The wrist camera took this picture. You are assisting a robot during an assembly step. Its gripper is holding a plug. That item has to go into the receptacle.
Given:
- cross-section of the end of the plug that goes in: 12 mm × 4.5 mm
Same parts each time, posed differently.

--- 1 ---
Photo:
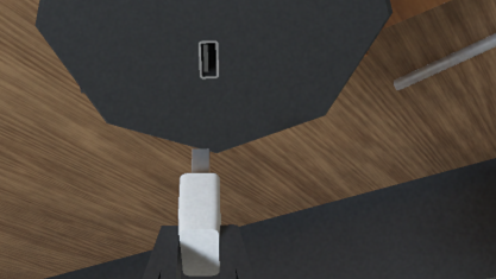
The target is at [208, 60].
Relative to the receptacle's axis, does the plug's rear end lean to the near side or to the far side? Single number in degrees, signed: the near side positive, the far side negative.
-1

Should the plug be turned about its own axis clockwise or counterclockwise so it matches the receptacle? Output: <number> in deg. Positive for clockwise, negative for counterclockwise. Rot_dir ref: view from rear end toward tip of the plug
0

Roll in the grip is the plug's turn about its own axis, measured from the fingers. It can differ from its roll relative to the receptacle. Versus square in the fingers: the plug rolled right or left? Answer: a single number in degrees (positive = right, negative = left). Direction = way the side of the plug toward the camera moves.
0

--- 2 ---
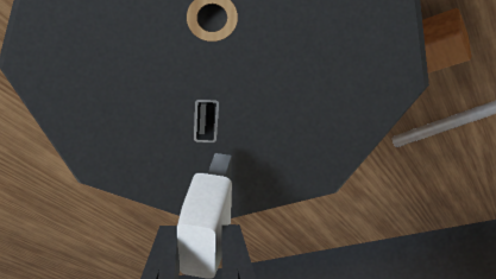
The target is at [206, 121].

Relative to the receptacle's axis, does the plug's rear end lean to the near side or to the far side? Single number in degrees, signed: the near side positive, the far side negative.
1

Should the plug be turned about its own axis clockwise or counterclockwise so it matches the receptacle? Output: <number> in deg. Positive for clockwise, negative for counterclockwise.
3

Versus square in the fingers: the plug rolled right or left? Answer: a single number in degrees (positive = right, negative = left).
1

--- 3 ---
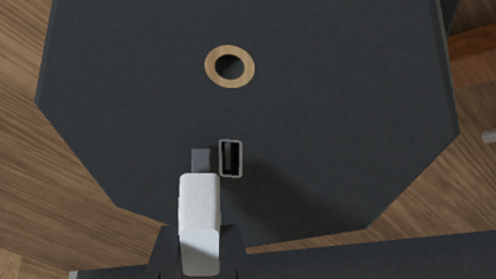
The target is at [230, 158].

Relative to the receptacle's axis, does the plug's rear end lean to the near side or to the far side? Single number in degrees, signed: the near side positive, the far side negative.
2

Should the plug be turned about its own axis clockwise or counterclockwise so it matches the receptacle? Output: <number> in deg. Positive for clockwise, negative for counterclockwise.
0

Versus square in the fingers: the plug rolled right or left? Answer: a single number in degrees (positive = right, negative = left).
0

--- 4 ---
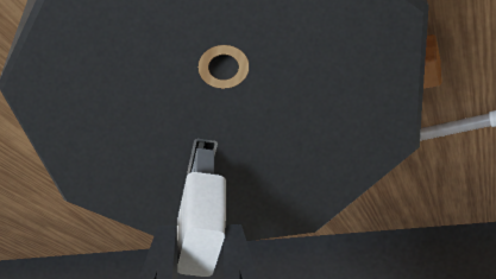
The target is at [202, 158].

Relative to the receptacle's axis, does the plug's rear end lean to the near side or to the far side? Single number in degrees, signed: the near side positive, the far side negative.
0

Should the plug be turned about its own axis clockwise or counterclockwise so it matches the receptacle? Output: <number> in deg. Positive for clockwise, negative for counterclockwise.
0

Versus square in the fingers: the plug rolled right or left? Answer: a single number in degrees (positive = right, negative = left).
12

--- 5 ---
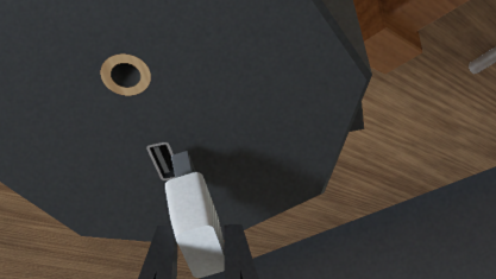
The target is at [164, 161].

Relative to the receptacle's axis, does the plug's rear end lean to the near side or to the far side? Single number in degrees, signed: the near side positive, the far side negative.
4

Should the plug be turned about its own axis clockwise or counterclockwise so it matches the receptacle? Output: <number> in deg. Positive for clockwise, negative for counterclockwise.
-1

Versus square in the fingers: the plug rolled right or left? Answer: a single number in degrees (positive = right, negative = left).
-13

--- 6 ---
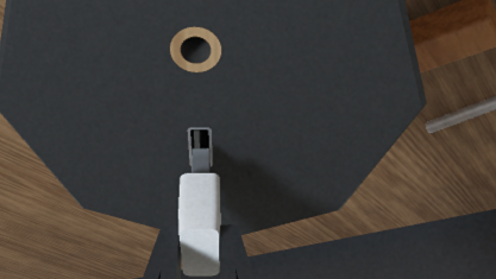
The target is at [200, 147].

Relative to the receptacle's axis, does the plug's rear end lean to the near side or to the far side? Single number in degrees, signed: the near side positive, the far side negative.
-1

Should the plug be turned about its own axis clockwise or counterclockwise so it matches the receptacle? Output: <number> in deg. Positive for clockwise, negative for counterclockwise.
0

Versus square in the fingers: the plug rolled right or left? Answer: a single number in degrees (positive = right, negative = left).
0

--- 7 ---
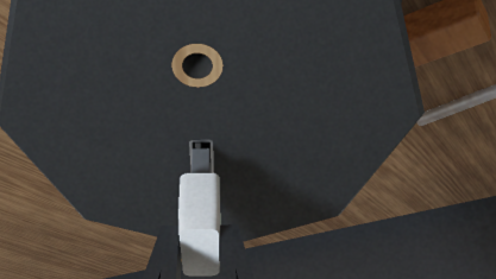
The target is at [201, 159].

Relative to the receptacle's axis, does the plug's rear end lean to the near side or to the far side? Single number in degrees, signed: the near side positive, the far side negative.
0

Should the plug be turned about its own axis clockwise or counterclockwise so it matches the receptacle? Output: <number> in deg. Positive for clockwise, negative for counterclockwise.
0

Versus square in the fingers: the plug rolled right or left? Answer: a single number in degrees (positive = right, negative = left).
0

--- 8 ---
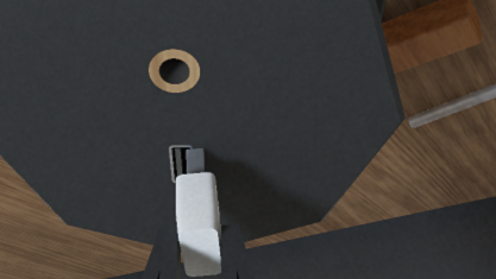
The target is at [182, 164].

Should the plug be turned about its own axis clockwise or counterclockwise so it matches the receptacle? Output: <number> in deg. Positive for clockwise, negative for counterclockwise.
4

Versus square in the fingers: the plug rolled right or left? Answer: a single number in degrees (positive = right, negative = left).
-3
